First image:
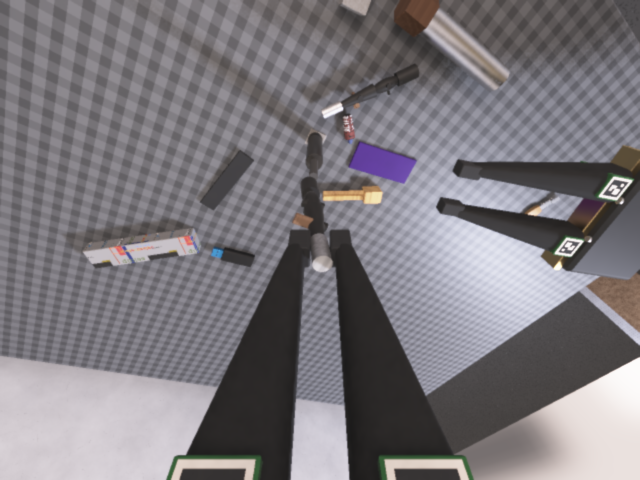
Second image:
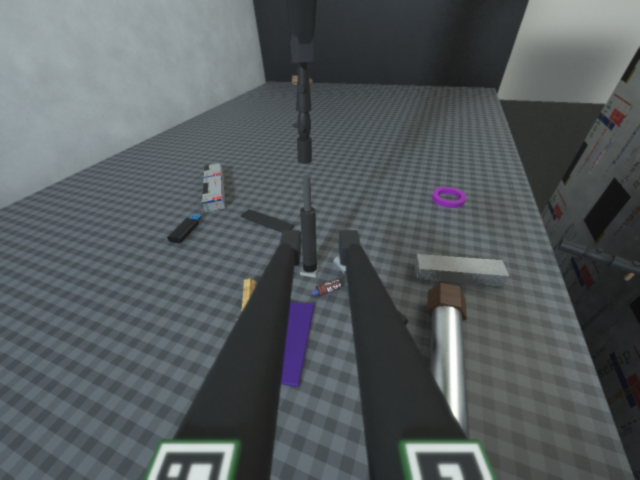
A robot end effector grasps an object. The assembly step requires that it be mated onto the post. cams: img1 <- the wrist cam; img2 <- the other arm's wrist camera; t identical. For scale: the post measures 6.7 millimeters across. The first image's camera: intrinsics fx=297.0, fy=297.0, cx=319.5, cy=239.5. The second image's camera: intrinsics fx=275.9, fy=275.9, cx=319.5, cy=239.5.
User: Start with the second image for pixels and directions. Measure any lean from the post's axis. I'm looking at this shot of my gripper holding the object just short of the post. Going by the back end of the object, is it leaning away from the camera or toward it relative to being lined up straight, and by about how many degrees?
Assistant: Toward the camera, 5°
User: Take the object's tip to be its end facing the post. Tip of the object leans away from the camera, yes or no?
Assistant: Yes
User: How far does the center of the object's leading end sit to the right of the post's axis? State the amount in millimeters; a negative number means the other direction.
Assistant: -1
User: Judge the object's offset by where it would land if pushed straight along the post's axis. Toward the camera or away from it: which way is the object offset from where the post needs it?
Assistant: Away
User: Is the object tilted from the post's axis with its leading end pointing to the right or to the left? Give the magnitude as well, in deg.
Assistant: 1 degree left
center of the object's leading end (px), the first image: x=308, y=184
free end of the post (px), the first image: x=313, y=177
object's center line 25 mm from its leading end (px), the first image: x=311, y=200
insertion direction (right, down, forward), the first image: [0.00, -0.56, 0.83]
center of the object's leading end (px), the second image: x=304, y=161
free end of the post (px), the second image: x=306, y=176
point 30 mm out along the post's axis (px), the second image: x=305, y=139
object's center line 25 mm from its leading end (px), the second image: x=304, y=130
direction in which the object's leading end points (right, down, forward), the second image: [-0.02, 0.79, 0.61]
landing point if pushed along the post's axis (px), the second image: x=305, y=175
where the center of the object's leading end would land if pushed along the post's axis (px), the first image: x=309, y=177
